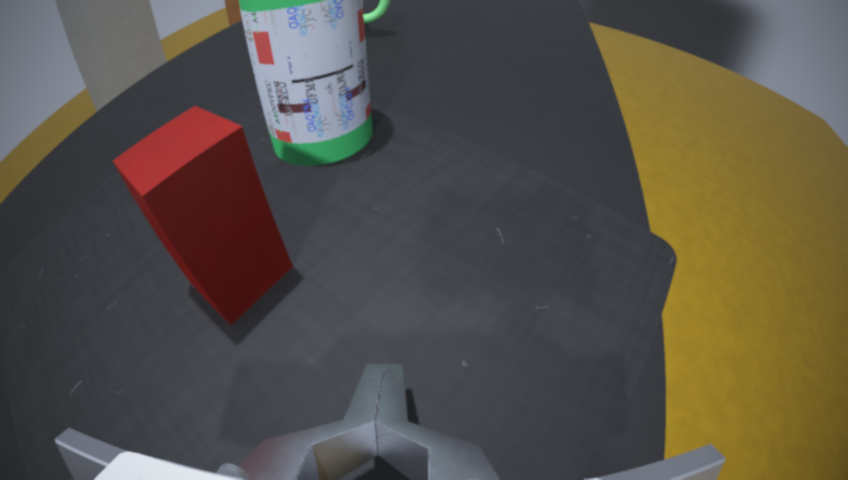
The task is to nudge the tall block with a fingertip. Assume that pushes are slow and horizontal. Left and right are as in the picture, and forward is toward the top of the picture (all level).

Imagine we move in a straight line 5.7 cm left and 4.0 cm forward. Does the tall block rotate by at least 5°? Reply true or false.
false

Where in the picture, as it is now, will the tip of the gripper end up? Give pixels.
[246, 271]

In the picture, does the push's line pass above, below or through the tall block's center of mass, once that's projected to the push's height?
Through it
